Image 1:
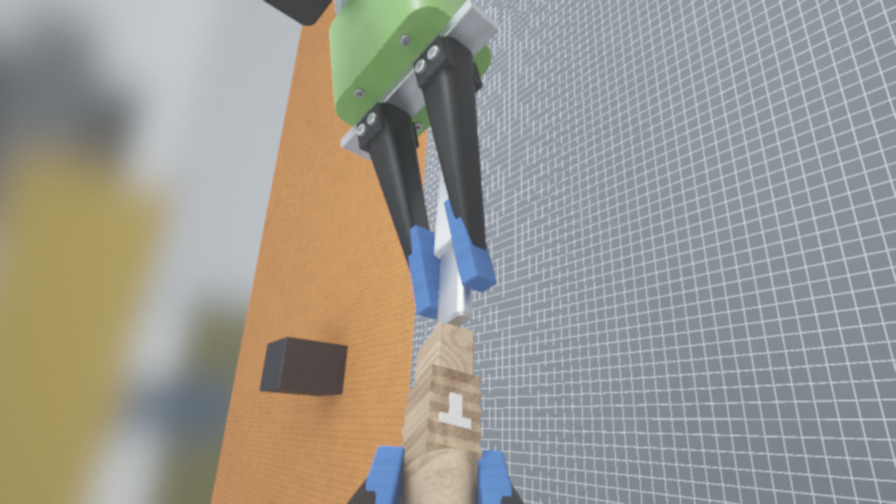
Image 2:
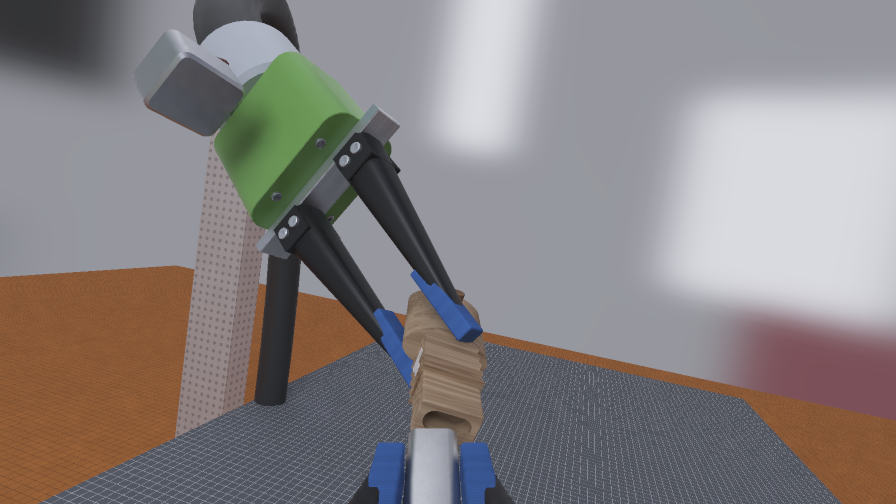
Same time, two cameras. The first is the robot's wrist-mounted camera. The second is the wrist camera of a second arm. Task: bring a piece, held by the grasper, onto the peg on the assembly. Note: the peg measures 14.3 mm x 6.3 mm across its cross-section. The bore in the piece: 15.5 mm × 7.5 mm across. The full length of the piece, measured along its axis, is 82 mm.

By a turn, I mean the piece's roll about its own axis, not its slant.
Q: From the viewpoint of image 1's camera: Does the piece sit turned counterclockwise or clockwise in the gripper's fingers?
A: clockwise
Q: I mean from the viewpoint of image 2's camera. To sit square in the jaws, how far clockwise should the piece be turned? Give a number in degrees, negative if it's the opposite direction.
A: 22
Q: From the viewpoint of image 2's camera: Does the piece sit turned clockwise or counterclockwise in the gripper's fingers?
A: counterclockwise
